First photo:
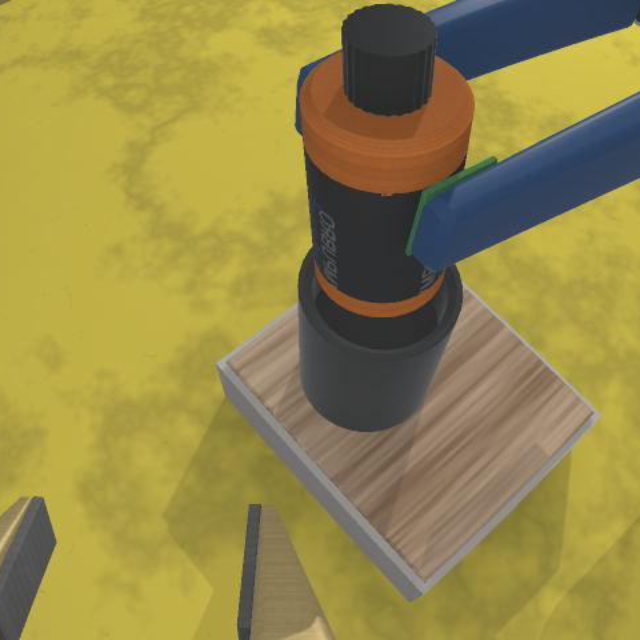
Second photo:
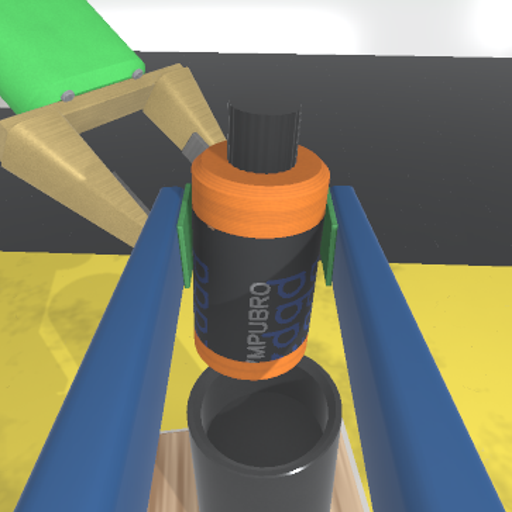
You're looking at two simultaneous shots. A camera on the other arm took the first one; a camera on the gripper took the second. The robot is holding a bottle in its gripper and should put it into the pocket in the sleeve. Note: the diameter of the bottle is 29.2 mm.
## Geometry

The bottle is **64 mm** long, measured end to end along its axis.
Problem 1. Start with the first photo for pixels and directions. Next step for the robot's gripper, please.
Tilt the bottle's tail end 4° to the right, pivoting on its bottom. Move the bottle 6.3 mm away from the viewer. Then slide it straight in.
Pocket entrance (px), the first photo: [381, 284]
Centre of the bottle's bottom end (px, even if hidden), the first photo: [379, 266]
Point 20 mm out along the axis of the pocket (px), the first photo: [389, 238]
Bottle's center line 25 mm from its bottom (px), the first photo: [383, 193]
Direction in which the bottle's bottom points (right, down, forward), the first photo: [0.06, 0.45, 0.89]
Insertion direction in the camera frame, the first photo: [0.00, 0.42, 0.91]
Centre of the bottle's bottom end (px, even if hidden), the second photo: [250, 342]
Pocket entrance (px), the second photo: [264, 402]
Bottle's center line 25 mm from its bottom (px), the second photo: [255, 264]
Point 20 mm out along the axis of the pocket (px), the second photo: [264, 350]
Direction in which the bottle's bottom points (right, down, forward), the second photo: [-0.07, 0.86, 0.50]
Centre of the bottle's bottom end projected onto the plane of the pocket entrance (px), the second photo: [251, 386]
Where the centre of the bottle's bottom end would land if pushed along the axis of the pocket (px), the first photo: [373, 304]

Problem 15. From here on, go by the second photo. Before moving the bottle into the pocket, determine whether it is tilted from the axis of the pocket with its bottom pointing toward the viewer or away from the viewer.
Toward

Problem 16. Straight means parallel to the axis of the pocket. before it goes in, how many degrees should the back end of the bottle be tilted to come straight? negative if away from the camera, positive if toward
+2°
